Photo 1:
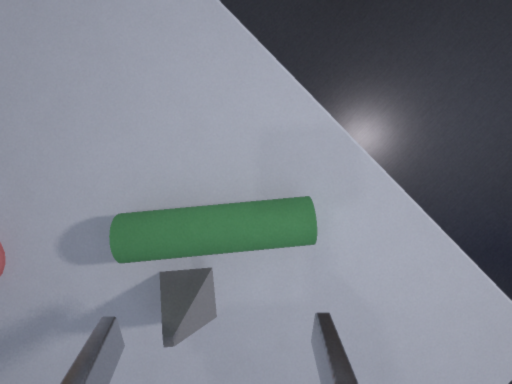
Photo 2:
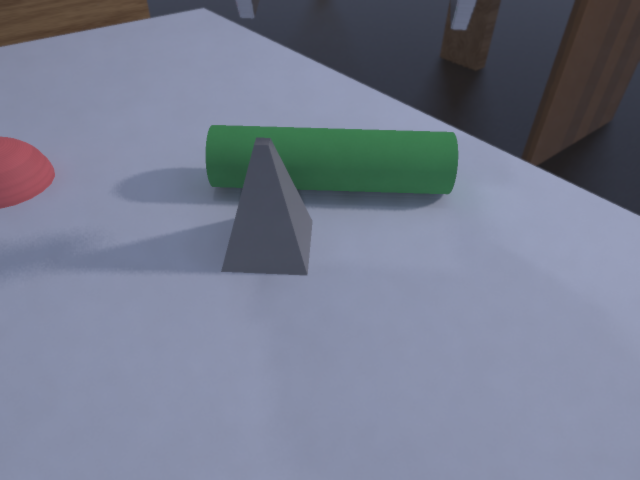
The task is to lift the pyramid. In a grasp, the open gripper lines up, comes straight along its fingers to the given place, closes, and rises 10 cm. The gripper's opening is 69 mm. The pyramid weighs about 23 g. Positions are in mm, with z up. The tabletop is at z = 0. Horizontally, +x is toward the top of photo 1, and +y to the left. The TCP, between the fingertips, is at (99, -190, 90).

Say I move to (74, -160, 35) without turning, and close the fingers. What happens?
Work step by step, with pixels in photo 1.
Open fingertips: (111, 316) and (235, 314)
Their height above the table: 35 mm
Way in: clear.
The fingers overlap it by 18 mm from their tips.
Width at the pads: 15 mm
Once gripped, the pads press on it about 15° from head-on.
Weight: about 23 g
Center of mass: (183, 305)
The pads can hold that.
Answer: It's held firmly, and lifts cleanly.

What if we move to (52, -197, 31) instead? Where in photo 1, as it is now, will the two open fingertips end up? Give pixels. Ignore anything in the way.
(182, 347) and (299, 344)

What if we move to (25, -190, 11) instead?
(178, 366) and (282, 363)

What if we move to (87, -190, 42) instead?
(161, 299) and (291, 297)
